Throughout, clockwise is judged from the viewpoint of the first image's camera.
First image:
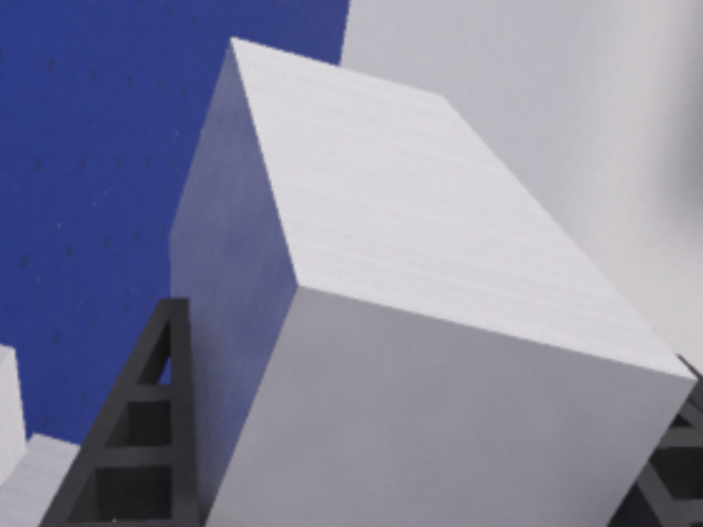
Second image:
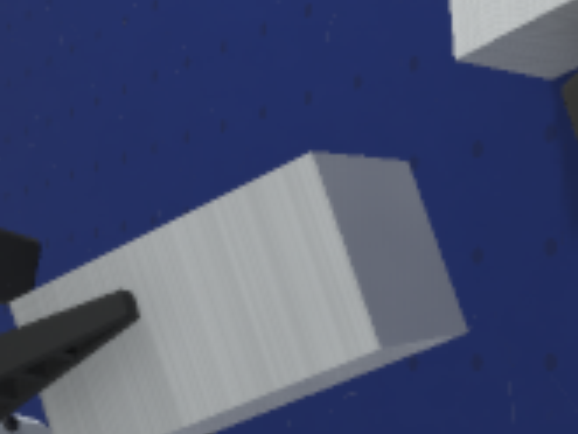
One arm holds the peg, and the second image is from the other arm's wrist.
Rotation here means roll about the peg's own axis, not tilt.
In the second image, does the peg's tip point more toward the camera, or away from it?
toward
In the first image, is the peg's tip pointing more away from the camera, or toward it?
away
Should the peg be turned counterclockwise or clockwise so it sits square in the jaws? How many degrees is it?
counterclockwise, 17 deg
